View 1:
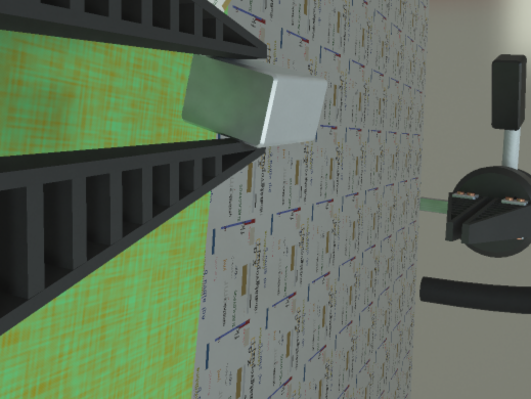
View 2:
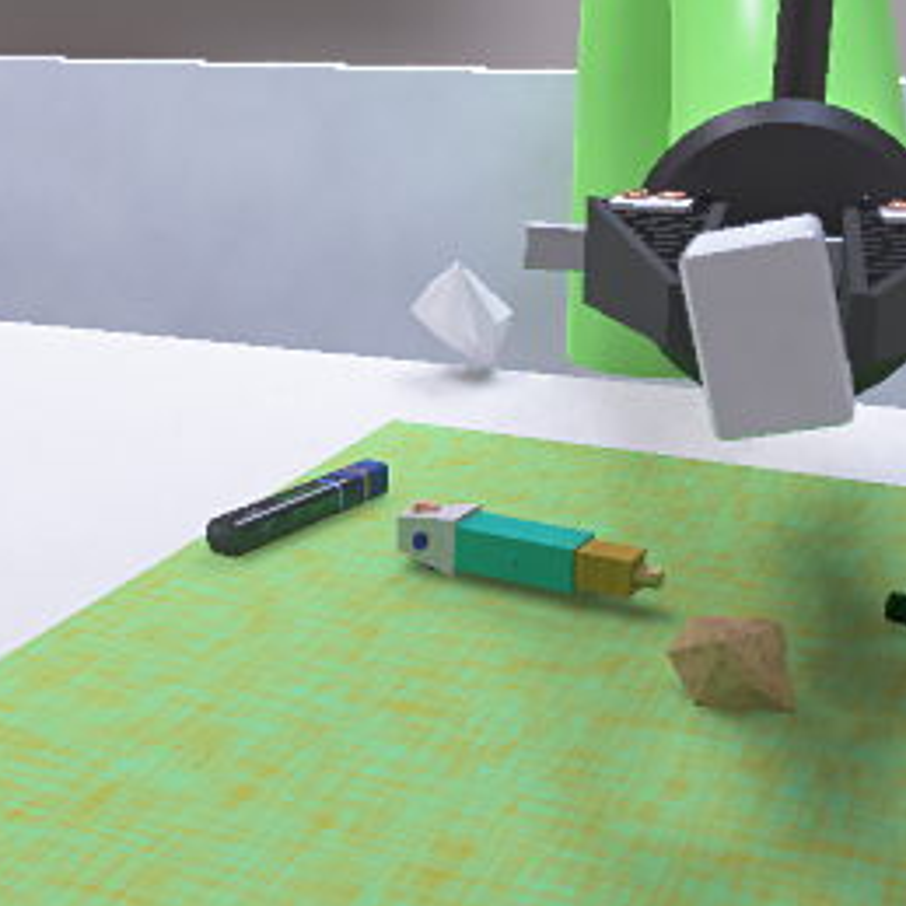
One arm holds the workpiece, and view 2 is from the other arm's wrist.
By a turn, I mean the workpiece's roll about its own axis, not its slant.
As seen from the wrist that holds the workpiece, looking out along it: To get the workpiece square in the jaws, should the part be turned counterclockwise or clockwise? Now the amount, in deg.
counterclockwise, 14°

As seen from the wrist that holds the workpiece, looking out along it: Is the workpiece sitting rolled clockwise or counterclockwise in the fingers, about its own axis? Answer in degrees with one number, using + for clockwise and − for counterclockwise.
14

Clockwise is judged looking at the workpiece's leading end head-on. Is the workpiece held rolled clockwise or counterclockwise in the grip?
counterclockwise

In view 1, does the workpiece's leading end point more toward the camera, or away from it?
away

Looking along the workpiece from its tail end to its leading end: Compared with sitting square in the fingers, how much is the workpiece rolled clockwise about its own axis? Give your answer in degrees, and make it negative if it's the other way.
14
